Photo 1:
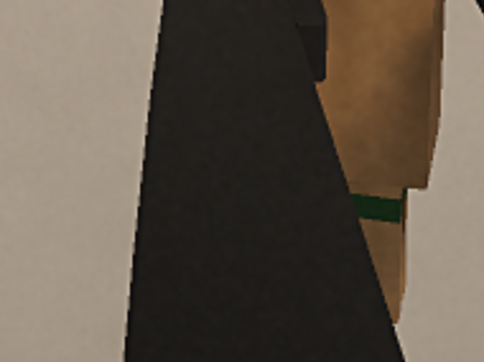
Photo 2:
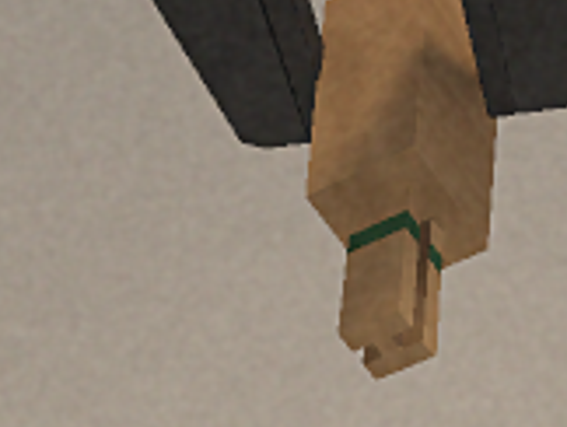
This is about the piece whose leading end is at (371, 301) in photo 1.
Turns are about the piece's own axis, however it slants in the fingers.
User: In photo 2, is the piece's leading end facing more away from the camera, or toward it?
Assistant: toward
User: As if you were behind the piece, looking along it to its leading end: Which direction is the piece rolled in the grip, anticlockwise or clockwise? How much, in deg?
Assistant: 19° clockwise
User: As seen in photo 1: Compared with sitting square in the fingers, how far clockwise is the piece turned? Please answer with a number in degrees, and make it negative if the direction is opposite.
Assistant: +19
